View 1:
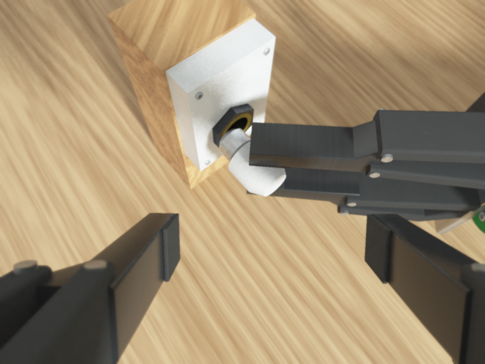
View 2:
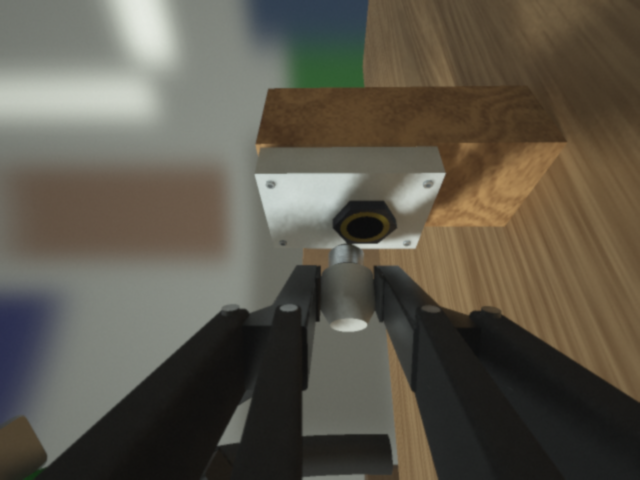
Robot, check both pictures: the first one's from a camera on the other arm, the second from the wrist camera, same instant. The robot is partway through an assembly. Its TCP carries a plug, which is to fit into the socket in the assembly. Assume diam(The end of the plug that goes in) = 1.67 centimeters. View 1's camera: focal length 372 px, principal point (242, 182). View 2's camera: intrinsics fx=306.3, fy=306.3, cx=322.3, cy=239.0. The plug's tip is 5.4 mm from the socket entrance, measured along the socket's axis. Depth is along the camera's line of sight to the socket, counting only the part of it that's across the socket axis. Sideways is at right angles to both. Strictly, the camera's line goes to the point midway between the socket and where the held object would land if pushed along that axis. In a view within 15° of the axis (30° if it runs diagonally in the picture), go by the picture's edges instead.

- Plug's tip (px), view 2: (346, 250)
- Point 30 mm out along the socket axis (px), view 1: (272, 165)
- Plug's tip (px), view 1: (228, 137)
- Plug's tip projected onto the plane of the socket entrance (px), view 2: (345, 241)
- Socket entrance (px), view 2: (364, 228)
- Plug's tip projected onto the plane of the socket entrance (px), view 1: (221, 131)
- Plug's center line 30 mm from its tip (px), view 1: (266, 176)
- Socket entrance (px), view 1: (236, 129)

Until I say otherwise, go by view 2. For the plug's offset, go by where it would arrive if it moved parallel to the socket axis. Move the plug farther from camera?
No
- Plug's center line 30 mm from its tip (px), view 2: (348, 309)
